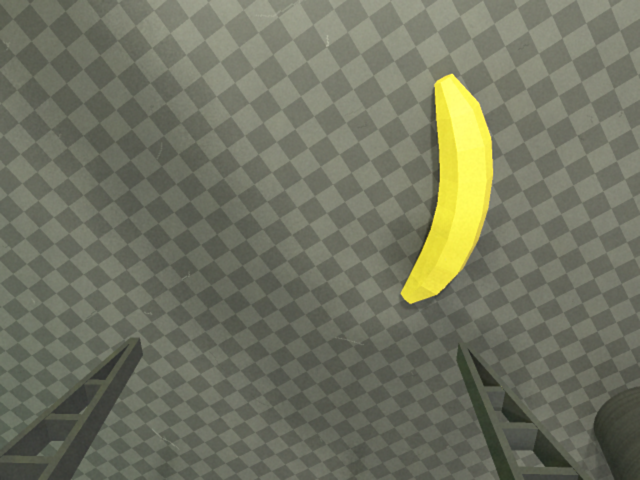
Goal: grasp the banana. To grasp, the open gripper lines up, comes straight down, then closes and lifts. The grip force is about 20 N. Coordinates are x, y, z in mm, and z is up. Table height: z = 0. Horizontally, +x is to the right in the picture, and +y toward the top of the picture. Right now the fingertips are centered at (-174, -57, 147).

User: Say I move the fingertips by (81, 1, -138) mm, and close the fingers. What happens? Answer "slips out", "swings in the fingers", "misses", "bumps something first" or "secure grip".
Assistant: secure grip

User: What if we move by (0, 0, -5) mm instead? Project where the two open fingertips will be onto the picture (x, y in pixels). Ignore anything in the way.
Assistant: (147, 337) and (453, 341)

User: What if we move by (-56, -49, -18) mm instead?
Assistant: (33, 420) and (283, 425)
